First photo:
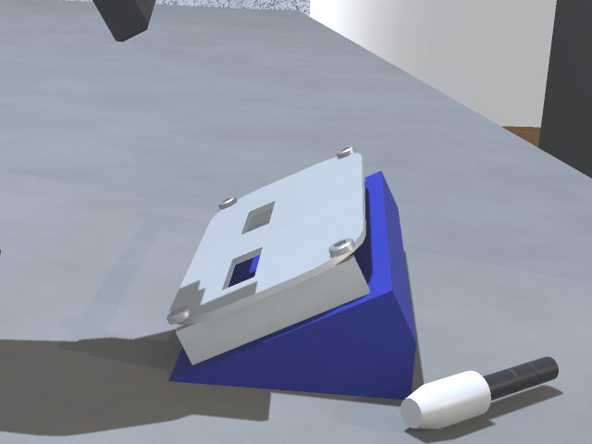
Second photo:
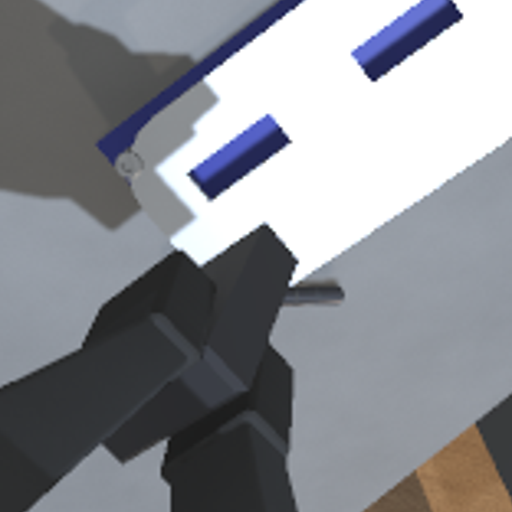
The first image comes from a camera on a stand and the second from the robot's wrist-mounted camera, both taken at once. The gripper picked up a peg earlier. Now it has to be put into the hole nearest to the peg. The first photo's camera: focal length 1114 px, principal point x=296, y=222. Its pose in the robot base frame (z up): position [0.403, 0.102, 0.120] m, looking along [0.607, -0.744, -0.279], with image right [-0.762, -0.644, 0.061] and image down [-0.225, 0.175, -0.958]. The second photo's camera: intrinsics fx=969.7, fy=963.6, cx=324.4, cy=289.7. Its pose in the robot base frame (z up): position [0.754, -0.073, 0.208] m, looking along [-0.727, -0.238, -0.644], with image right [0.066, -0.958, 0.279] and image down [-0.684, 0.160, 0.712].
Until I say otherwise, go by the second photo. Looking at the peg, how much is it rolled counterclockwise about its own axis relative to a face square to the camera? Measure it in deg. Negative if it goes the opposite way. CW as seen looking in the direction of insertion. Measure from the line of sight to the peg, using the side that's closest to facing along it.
-26
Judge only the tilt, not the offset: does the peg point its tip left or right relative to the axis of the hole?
right
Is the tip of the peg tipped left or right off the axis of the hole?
right
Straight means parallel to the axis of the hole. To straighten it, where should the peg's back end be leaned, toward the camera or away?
It should be leaned toward the camera.
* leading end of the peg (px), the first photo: x=138, y=23
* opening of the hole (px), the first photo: x=243, y=267
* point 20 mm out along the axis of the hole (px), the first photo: x=211, y=203
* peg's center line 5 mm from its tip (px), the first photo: x=129, y=7
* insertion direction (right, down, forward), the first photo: [0.41, 0.88, 0.23]
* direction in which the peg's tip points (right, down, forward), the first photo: [0.44, 0.81, 0.39]
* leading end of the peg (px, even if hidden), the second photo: x=229, y=274
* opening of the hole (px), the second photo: x=238, y=158
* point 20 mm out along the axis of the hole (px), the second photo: x=231, y=183
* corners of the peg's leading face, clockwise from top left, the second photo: x=170, y=291, x=266, y=226, x=290, y=255, x=194, y=318
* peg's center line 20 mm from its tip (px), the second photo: x=200, y=330
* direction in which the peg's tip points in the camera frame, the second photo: [0.15, -0.49, 0.86]
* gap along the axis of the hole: 71 mm
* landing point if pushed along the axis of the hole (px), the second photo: x=254, y=160
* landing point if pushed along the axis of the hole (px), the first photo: x=253, y=260
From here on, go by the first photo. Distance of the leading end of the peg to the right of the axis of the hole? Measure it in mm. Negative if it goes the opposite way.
+3
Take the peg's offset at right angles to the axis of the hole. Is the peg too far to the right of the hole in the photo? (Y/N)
Y
